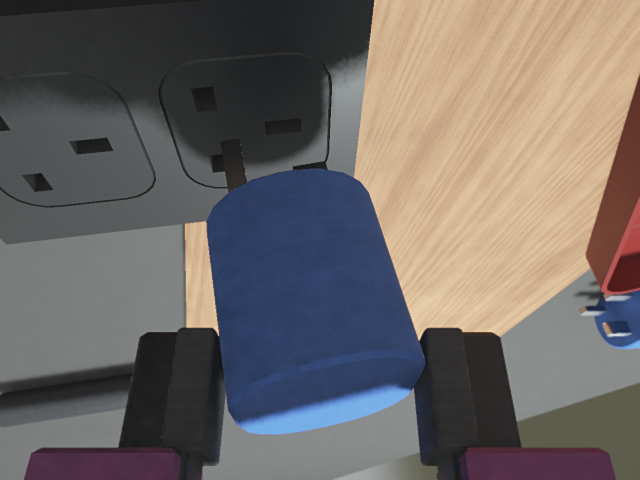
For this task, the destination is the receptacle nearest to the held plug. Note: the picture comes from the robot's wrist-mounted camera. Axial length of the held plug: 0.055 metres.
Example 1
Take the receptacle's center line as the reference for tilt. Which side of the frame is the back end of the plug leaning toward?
Right
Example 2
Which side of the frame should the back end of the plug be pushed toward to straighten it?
Left
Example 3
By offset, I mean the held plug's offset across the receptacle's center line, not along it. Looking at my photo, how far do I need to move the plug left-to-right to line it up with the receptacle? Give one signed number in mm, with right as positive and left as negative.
-5 mm
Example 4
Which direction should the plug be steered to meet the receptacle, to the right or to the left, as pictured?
It should be steered to the left.
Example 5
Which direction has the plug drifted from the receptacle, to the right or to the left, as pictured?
It has drifted to the right.
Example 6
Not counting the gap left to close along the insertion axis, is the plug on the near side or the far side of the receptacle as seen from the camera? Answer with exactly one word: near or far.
far
